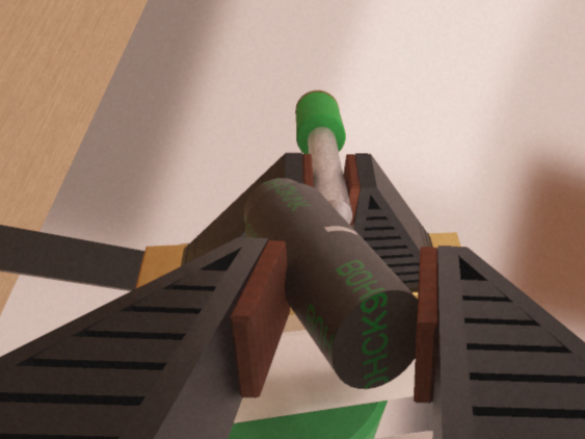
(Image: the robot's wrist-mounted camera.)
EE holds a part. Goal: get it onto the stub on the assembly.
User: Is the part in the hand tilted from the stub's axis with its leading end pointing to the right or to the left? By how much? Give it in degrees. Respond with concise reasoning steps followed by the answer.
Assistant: Leading end at [277, 209]
30 mm back along its center line: [328, 272]
If it were straight, that would be at [271, 303]
The difference has a component of 58.8 px to the right
At about 7.01 px/mm, that's 58.8 / 7.01 = 8.4 mm
Its rear end leans asin(8.4 / 30) = 16° that way, so its leading end points to the left
Answer: left, 16°

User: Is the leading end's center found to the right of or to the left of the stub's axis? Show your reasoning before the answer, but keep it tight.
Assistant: Leading end at [277, 209], stub at [333, 220]
Gap along the axis ≈ 9.8 mm
Pushed straight on, it lands at [279, 188]
Its miss has a component of 52.8 px to the left
Scale that way ≈ 4.61 px/mm
Offset = 52.8 / 4.61 = 11.5 mm
Answer: left

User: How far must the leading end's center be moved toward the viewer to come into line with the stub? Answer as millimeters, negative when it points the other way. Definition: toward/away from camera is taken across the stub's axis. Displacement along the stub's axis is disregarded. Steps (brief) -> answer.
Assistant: Leading end at [277, 209], stub at [333, 220]
Gap along the axis ≈ 9.8 mm
Pushed straight on, it lands at [279, 188]
Its miss has a component of 37.0 px toward the viewer
Scale that way ≈ 4.04 px/mm
Offset = 37.0 / 4.04 = 9.2 mm
Answer: -9.2

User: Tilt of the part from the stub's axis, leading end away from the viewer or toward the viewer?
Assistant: away

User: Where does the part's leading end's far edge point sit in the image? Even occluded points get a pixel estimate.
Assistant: [280, 239]

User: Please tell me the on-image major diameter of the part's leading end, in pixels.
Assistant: 69 px

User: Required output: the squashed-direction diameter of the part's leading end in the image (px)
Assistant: 59 px

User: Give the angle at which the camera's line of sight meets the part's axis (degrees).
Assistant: 24°

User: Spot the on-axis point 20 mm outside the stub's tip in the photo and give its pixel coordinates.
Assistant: [340, 270]

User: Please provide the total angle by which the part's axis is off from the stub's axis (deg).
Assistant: 17°
